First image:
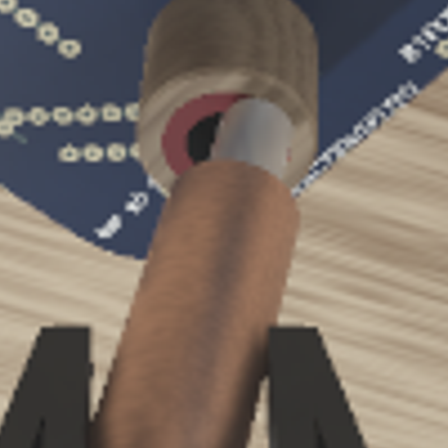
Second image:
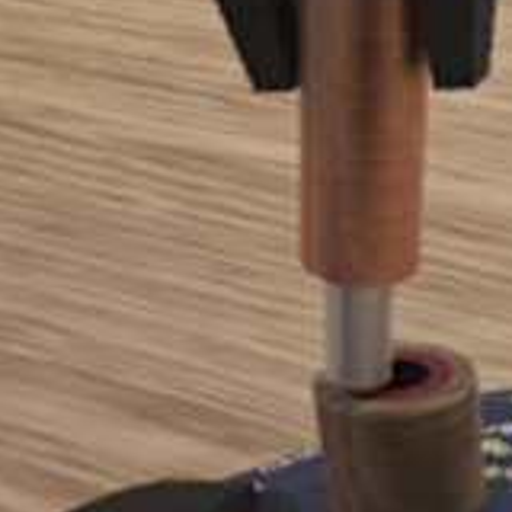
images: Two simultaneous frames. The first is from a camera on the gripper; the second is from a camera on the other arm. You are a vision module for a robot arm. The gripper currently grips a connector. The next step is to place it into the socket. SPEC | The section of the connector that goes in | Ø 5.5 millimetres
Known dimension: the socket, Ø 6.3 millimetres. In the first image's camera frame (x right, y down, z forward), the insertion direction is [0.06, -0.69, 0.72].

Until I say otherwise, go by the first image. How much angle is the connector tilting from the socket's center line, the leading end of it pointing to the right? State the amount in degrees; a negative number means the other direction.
8

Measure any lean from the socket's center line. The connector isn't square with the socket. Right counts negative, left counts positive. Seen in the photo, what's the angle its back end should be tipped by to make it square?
-8°

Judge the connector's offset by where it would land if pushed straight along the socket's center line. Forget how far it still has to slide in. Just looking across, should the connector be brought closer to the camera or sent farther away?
farther away

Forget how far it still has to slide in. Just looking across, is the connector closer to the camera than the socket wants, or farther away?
closer
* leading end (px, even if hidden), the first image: [258, 123]
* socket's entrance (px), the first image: [226, 144]
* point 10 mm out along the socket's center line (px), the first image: [221, 230]
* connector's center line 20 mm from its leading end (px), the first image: [208, 298]
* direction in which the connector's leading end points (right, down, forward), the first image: [0.20, -0.66, 0.72]
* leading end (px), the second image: [357, 381]
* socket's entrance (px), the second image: [394, 375]
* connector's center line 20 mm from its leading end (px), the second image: [362, 152]
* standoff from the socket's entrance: 0 mm
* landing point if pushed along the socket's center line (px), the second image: [357, 386]
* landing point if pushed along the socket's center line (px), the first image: [258, 119]

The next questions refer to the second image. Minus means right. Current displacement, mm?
3 mm

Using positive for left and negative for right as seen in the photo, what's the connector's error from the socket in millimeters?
+3 mm
